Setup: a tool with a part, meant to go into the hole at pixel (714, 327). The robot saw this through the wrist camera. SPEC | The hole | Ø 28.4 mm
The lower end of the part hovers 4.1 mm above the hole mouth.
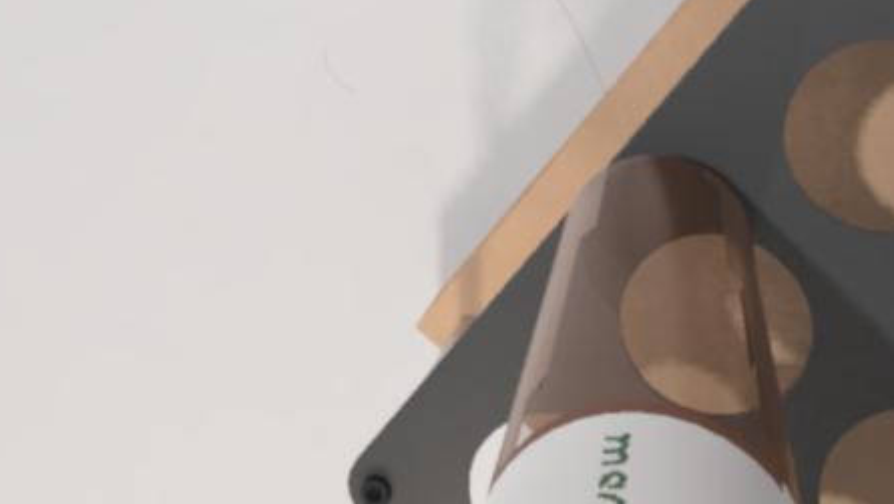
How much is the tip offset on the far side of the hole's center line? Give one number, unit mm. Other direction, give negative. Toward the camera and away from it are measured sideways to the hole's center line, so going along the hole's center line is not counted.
-13.0
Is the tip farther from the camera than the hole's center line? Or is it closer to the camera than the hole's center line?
Closer
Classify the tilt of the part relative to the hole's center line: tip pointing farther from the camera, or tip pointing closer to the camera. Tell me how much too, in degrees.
Closer, 1°
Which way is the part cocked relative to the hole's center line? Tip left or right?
Left
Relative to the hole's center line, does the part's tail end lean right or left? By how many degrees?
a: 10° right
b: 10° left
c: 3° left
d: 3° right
d
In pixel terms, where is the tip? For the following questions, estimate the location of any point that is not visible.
(657, 242)
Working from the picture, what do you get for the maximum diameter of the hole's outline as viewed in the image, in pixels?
196 px
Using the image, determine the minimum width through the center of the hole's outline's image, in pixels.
180 px
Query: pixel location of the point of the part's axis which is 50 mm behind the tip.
(646, 442)
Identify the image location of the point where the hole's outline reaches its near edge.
(724, 235)
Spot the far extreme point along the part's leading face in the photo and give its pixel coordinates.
(649, 322)
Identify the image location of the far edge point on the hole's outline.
(705, 417)
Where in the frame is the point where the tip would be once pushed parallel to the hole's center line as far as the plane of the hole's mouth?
(658, 233)
